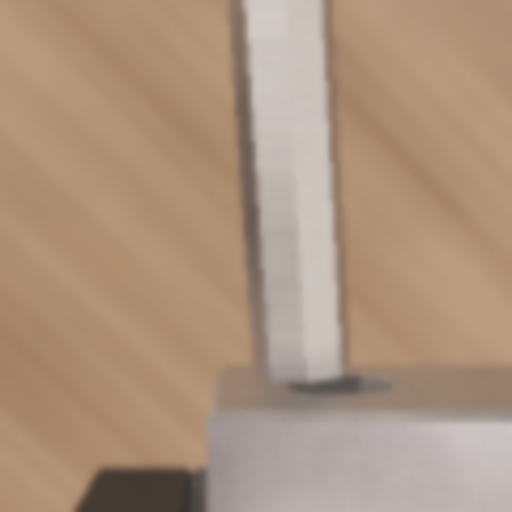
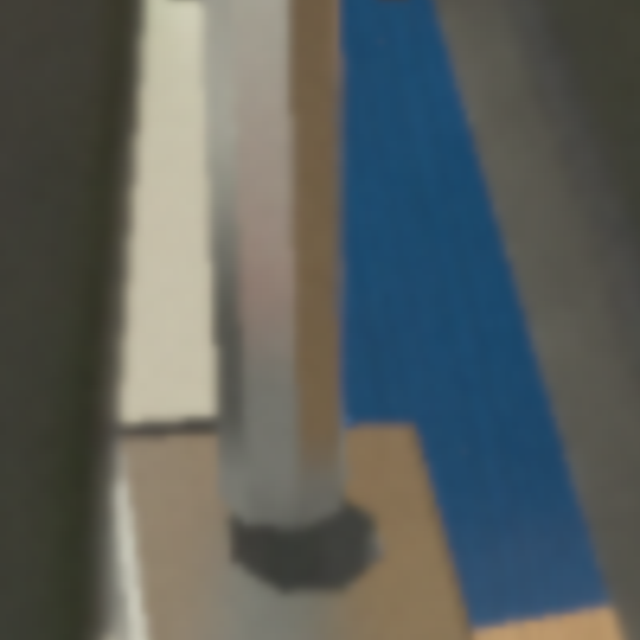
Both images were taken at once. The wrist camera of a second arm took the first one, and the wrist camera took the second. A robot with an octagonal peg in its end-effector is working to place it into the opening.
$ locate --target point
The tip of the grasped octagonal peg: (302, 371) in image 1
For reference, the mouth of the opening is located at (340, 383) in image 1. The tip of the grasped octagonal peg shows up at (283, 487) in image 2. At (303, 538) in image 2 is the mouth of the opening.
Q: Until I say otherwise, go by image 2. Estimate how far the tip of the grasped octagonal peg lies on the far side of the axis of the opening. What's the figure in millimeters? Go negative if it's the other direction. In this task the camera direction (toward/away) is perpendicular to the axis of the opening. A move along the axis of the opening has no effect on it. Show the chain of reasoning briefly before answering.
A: Image 2: leading end at (283, 487), opening at (303, 538)
Image 1: leading end at (302, 371), opening at (340, 383)
Let g be the gap along the axis, d the offset away from image 2's camera, and s the offset to the right in image 2
s ≈ -1.4 mm
In image 2 it looks 3.1 mm out along the axis: 0.75 g + 0.66 d = 3.1
In image 1 it looks -3.4 mm across the axis (right is positive): -0.99 d + 0.13 s = -3.4
Solving: g = 1.3 mm, d = 3.3 mm
So: 3.3
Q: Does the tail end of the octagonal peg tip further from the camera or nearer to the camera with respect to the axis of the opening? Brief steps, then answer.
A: If it were straight, the octagonal peg would be seen about 50° from end-on
It's seen about 53° from end-on
Its tail end leans 53 - 50 = 3° further from the camera, so its leading end points nearer to the camera
So: Further
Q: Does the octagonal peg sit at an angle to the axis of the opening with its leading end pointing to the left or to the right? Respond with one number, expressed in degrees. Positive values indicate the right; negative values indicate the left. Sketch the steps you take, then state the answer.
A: Leading end at (283, 487)
30 mm back along its center line: (272, 75)
If it were straight, that would be at (289, 89)
The difference has a component of 17.8 px to the left
At about 16.81 px/mm, that's 17.8 / 16.81 = 1.1 mm
Its tail end leans asin(1.1 / 30) = 2° that way, so its leading end points to the right
So: 2
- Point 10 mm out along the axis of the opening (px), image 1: (341, 269)
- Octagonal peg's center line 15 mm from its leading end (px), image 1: (291, 197)
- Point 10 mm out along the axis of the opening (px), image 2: (306, 412)
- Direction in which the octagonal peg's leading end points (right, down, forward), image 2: [0.06, 0.93, 0.37]
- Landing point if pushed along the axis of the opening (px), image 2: (282, 503)
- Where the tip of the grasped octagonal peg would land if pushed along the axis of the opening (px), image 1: (302, 385)
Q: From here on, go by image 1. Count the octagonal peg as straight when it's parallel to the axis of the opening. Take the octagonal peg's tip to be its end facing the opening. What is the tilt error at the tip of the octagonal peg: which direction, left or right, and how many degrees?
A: Right, 3°
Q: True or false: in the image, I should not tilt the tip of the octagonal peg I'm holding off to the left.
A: False
